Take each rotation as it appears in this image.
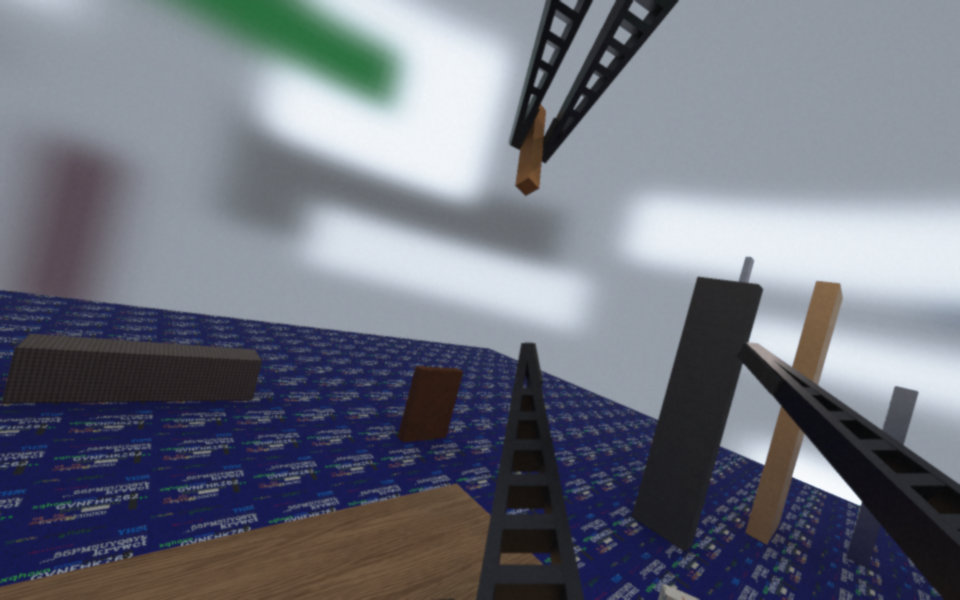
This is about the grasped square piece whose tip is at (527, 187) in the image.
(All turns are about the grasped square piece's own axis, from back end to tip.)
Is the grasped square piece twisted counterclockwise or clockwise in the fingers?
clockwise
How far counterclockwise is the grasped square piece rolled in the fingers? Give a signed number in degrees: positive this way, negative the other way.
-22
